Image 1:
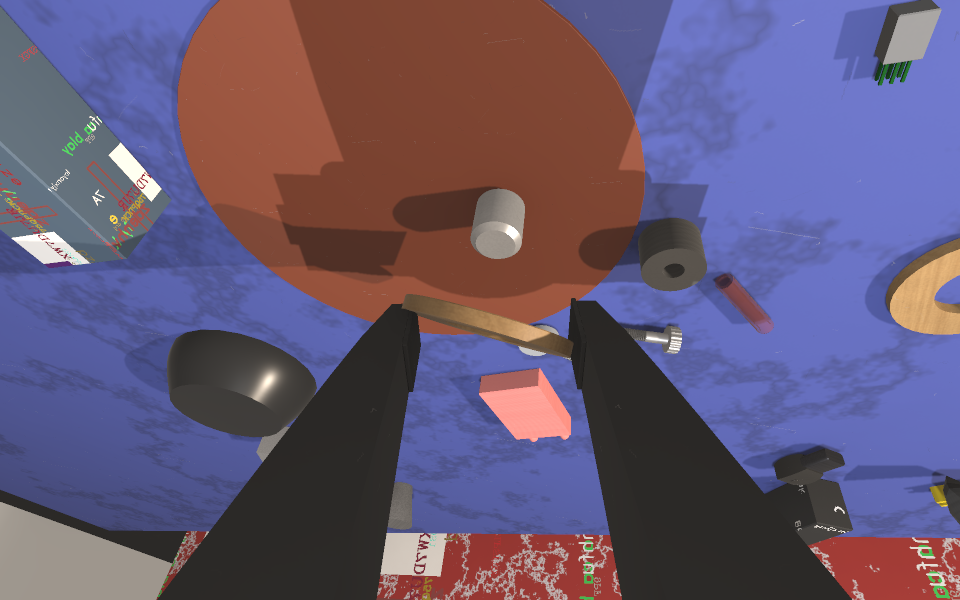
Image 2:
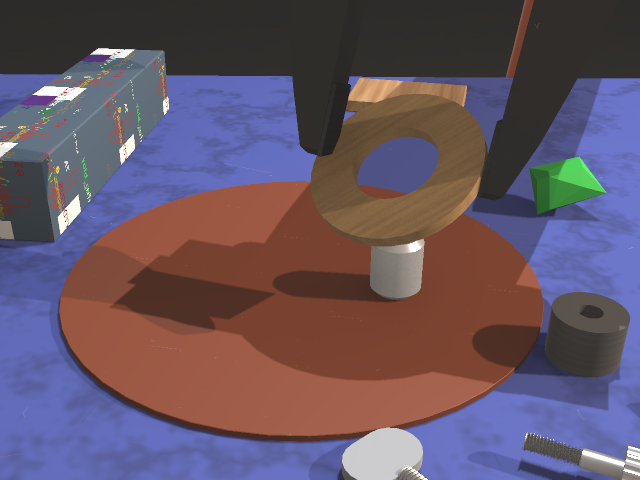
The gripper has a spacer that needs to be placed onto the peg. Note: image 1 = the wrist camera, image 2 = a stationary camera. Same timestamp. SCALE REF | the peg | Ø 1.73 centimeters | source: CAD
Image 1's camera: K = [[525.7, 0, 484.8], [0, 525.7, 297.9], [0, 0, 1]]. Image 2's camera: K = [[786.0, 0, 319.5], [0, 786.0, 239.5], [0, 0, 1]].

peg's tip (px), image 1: [495, 245]
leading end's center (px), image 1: [489, 319]
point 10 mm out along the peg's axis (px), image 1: [492, 266]
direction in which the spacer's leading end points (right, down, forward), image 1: [0.28, -0.95, 0.10]
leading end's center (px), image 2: [398, 171]
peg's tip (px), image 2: [398, 235]
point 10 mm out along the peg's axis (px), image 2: [400, 207]
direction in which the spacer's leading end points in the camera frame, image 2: [0.35, 0.54, 0.77]
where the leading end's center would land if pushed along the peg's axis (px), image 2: [394, 245]
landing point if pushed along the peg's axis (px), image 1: [497, 260]
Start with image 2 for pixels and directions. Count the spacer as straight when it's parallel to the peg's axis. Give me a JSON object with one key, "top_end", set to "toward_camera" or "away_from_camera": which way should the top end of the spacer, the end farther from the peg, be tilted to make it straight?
{"top_end": "away_from_camera"}
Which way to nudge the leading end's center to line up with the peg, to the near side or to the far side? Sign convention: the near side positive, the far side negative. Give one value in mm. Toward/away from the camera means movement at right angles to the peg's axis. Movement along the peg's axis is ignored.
-7.3
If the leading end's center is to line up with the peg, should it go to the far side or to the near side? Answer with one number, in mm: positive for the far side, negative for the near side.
+7.3
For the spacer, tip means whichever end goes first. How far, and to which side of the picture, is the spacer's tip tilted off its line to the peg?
18° to the right
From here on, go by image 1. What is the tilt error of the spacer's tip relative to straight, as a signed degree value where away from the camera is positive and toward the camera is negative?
-33°
